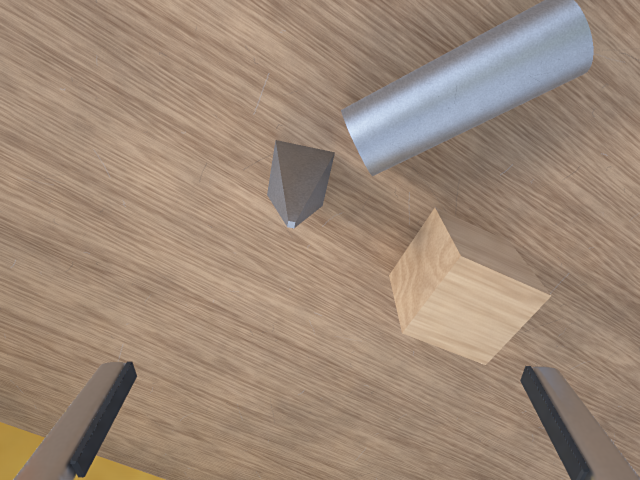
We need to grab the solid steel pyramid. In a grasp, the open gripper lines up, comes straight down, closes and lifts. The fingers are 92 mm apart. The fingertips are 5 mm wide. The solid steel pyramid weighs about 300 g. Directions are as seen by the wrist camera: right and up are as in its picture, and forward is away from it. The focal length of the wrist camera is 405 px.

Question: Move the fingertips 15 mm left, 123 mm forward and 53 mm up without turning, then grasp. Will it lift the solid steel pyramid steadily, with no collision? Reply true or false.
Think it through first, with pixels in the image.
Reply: Open fingertips: (212, 198) and (381, 199)
Their height above the table: 49 mm
Way in: clear.
The fingers overlap it by 22 mm from their tips.
Width at the pads: 14 mm
Once gripped, the pads press on it about 15° from head-on.
Weight: about 300 g
Center of mass: (298, 185), 4 mm horizontally from the middle of where it's gripped
The pads can hold that.
Answer: true

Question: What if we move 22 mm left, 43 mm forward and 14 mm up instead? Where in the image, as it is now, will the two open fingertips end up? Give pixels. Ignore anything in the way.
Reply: (127, 287) and (395, 289)
